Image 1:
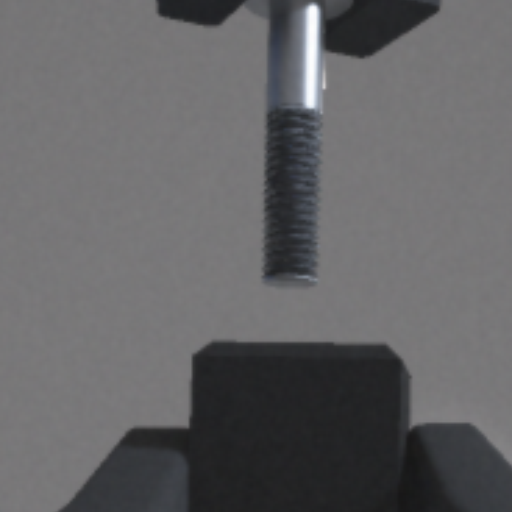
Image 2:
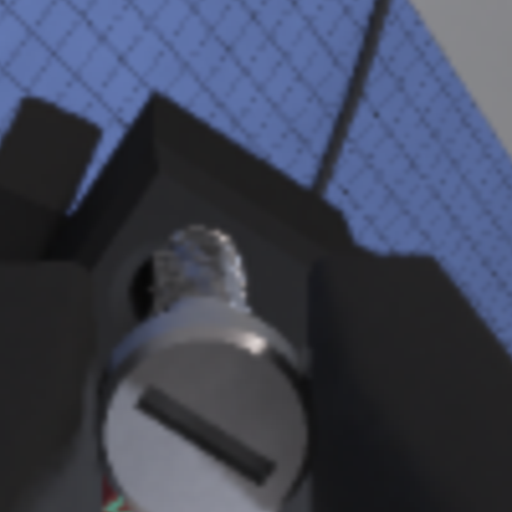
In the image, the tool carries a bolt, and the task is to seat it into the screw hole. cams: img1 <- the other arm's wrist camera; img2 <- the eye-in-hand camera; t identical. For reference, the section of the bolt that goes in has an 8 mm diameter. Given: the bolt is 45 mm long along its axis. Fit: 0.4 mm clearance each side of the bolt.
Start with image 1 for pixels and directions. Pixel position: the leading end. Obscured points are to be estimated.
[289, 283]
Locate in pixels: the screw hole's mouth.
[291, 351]
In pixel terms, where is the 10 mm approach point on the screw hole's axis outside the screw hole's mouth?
[294, 274]
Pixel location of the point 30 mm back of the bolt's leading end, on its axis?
[295, 64]
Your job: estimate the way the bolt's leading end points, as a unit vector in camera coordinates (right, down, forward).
[-0.03, 1.00, -0.05]
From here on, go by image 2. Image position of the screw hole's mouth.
[174, 299]
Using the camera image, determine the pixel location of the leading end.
[197, 268]
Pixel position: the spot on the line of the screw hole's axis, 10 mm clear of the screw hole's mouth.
[175, 330]
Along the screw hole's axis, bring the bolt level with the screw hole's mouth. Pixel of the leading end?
[195, 242]
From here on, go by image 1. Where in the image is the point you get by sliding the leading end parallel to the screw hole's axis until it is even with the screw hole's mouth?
[287, 356]
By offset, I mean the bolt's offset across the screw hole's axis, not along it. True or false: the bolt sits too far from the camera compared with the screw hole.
True
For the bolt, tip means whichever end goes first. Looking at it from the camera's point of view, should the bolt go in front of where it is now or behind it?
front
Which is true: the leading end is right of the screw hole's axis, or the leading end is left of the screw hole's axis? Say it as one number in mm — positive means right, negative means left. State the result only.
-0.6
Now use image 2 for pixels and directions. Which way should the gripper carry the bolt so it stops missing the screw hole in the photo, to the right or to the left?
It should carry it to the left.
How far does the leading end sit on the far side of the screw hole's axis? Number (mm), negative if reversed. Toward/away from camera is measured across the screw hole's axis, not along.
-5.6
